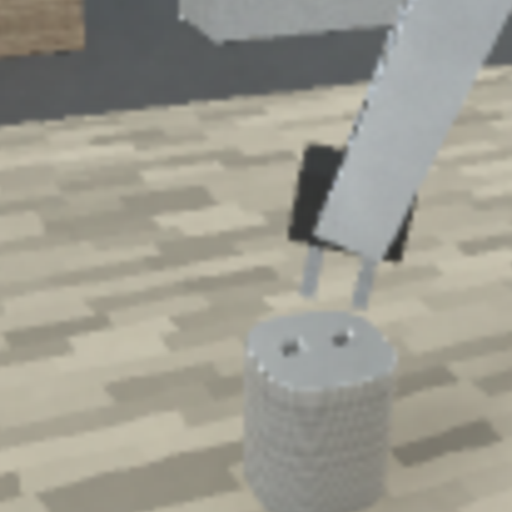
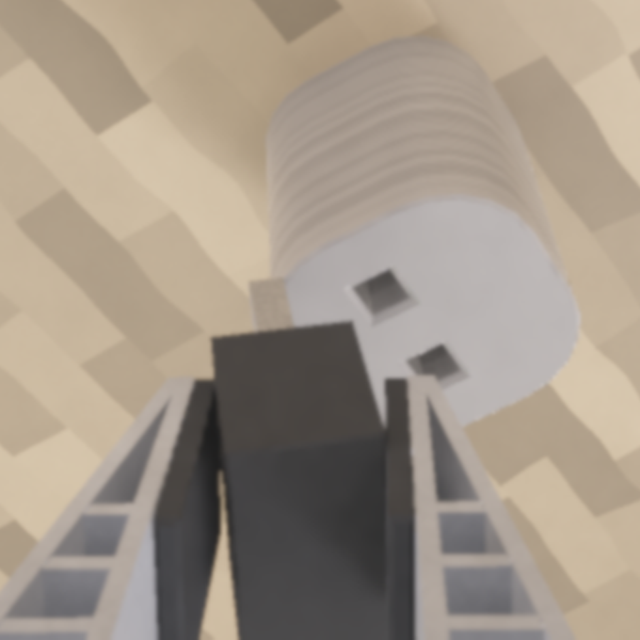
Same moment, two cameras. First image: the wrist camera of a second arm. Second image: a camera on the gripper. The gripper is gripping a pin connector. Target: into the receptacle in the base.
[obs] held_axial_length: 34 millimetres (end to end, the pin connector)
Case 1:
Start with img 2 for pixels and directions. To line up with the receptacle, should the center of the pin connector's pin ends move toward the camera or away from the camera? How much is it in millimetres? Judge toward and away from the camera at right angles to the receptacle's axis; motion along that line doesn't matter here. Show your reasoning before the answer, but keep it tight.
Img 2: tip at (269, 343), receptacle at (408, 333)
Img 1: tip at (333, 299), receptacle at (318, 341)
Let g be the gap along the axis, d the offset away from img 2's camera, and s the offset to the right in img 2
s ≈ -14.7 mm
In img 2 it looks -1.2 mm out along the axis: 0.65 g + 0.76 d + 0.06 s = -1.2
In img 1 it looks 3.0 mm across the axis (right is positive): -1.0 d - 0.02 s = 3.0
Solving: g = 2.7 mm, d = -2.7 mm
So: Away, 2.7 mm
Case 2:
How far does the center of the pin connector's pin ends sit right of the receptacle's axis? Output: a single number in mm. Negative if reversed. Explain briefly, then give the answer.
Tip at (269, 343), receptacle at (408, 333)
Gap along the axis ≈ 2.5 mm
Pushed straight in, it lands at (269, 328)
Its miss has a component of 137.9 px left
Scale that way ≈ 9.35 px/mm
Offset = 137.9 / 9.35 = 14.7 mm
So: -14.7
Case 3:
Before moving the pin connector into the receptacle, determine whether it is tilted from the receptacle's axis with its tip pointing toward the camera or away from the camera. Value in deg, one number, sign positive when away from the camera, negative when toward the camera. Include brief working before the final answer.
If it were straight, the pin connector would be seen about 40° from end-on
It's seen about 33° from end-on
Its rear end leans 40 - 33 = 7° toward the camera, so its tip points away from the camera
So: +7
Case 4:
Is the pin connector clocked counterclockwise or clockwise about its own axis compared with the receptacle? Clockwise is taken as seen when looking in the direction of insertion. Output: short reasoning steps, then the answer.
Across its tip, its midline runs from (252, 345) to (287, 341)
Matched to the receptacle, that would run from (255, 352) to (284, 335)
So it's rolled about 28° clockwise
So: Clockwise
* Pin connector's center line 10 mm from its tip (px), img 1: (341, 262)
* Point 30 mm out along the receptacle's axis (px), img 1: (324, 216)
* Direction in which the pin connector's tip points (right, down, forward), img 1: [-0.19, 0.79, 0.59]
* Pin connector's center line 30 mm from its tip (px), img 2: (306, 533)
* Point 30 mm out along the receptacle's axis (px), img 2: (443, 552)
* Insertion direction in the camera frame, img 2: [-0.08, -0.48, 0.87]
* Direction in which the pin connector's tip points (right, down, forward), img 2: [-0.17, -0.36, 0.92]
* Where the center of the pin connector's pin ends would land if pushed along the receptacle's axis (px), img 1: (333, 308)
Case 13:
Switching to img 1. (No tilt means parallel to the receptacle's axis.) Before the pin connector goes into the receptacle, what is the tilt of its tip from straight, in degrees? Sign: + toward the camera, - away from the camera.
-6°
